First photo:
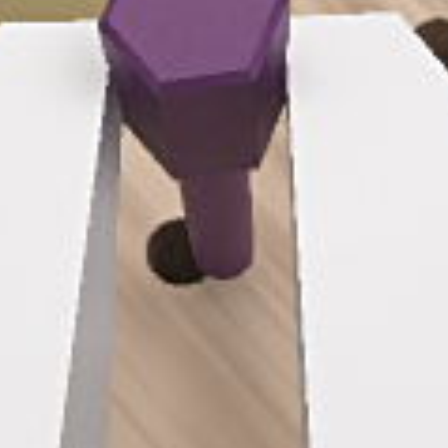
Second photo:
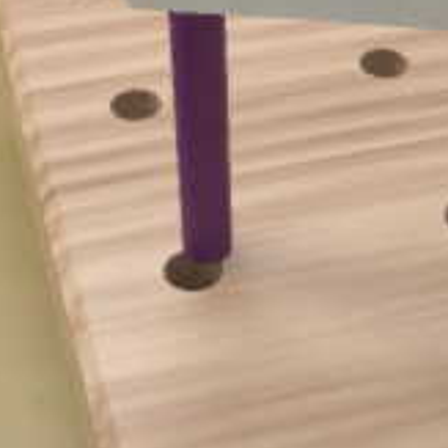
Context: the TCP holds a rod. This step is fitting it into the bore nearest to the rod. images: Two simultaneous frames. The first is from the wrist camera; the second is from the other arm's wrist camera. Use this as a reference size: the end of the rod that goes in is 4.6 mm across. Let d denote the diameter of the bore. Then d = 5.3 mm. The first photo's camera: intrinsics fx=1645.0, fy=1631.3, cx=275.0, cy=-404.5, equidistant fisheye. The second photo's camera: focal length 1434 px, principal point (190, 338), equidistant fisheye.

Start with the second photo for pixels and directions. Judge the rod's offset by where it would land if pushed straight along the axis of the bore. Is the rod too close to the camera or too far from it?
Too far
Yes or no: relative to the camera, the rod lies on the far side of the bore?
Yes
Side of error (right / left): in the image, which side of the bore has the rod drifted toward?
Right
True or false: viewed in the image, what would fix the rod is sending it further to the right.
False
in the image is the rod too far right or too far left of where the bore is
too far right
